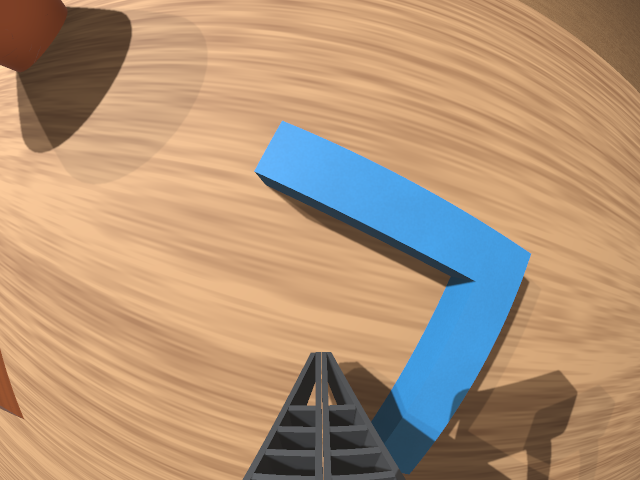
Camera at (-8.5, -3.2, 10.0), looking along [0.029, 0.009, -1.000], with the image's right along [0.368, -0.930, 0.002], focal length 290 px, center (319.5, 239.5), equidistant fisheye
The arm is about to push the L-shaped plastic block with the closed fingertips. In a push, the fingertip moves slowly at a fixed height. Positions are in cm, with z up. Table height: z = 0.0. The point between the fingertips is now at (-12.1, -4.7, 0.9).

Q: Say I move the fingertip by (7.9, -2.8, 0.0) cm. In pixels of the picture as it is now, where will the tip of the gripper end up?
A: (476, 178)

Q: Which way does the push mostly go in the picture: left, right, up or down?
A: up

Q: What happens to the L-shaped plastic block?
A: It slides, and turns clockwise by about 20° (seen from above).
